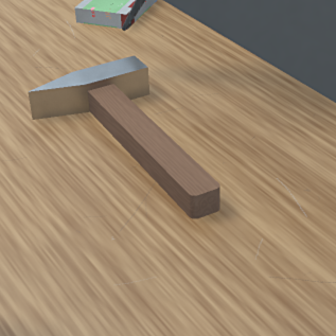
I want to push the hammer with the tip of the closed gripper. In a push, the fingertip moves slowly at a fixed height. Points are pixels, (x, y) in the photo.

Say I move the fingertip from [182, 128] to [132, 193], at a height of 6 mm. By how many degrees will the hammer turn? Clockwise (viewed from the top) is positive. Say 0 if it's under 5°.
19
